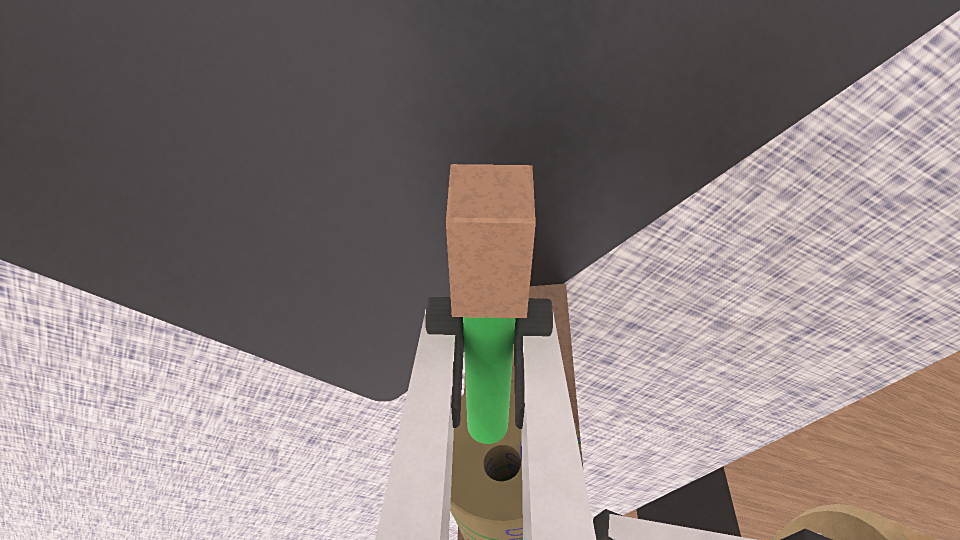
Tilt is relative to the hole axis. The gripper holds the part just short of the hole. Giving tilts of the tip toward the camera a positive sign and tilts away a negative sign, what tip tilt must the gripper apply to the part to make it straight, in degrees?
+3°
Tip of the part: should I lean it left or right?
Right.
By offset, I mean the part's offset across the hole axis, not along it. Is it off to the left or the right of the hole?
left
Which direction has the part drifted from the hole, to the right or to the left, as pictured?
It has drifted to the left.
